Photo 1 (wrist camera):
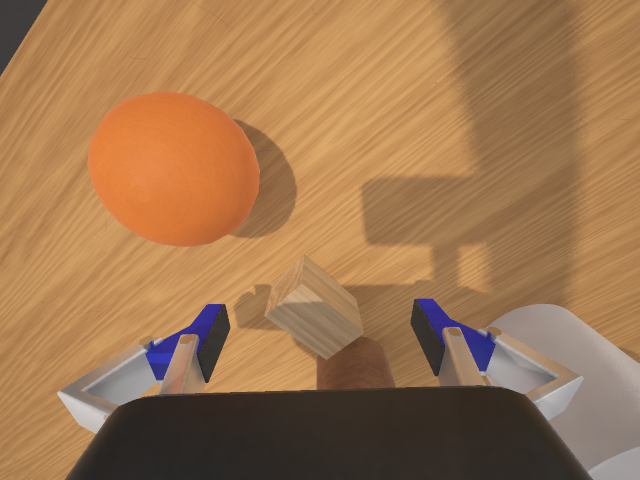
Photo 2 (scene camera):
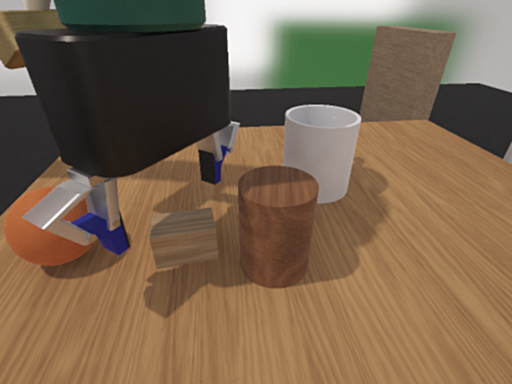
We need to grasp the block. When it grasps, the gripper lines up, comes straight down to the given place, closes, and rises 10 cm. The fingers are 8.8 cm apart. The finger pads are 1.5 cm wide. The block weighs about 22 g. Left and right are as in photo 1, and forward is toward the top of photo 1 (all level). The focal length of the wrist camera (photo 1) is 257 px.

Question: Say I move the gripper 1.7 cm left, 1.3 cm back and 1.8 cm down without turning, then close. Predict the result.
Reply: It's held firmly, and lifts cleanly.

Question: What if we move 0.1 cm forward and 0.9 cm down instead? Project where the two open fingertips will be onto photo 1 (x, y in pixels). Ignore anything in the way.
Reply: [233, 301] and [406, 297]

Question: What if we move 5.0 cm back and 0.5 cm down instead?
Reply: [243, 377] and [396, 373]
